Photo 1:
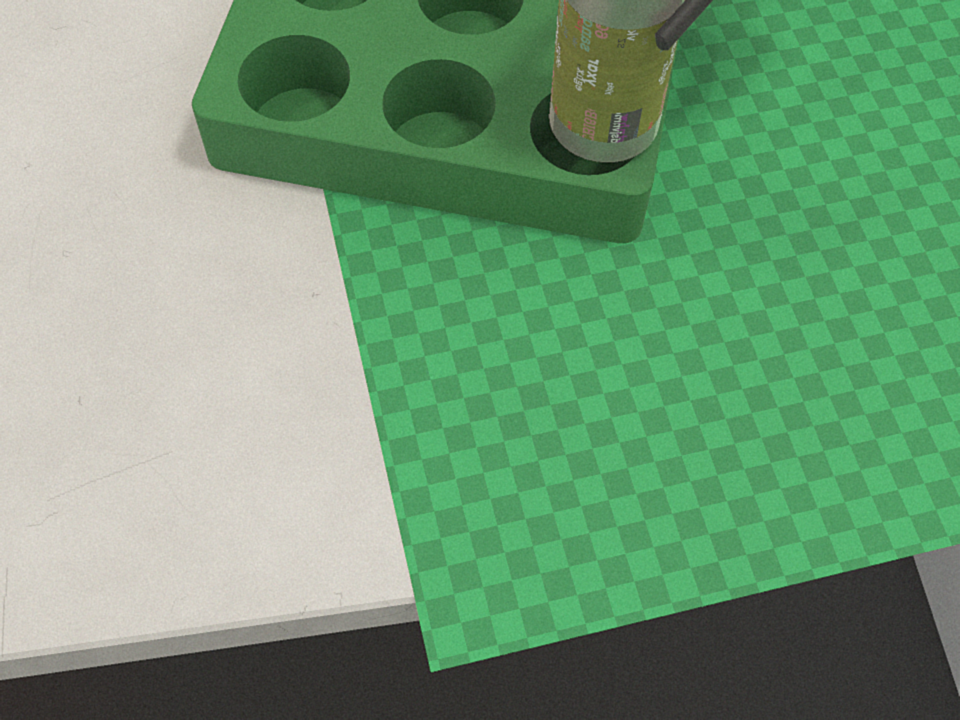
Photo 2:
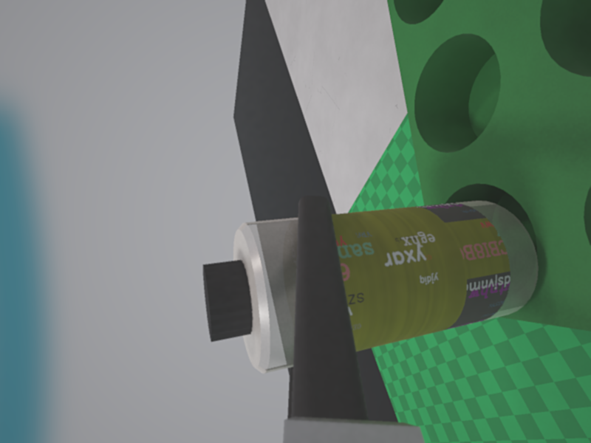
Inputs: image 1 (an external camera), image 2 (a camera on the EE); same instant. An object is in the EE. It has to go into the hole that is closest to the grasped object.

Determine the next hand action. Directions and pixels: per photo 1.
Shift the object 6.8 mm left and 3.4 mm towards the camera. Then push it straight in.
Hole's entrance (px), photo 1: (587, 128)
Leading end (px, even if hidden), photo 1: (604, 120)
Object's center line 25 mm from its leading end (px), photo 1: (609, 82)
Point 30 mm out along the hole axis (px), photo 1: (593, 82)
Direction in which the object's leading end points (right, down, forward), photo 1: [0.00, 0.47, 0.88]
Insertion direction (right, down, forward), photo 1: [-0.01, 0.46, 0.89]
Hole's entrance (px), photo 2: (479, 241)
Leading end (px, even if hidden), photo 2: (484, 257)
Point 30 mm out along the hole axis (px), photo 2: (422, 250)
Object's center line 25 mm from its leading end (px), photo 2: (436, 264)
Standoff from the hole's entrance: 2.7 mm
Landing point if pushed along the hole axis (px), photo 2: (489, 256)
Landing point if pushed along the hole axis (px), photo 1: (603, 124)
